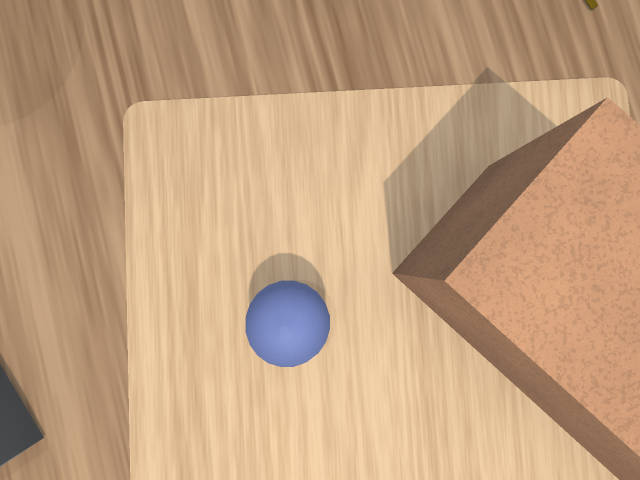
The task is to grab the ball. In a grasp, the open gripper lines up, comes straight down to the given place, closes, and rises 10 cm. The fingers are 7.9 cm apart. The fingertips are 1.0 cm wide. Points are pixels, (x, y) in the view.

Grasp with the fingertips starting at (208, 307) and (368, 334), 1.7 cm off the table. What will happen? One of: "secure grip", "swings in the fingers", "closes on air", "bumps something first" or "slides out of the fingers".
secure grip
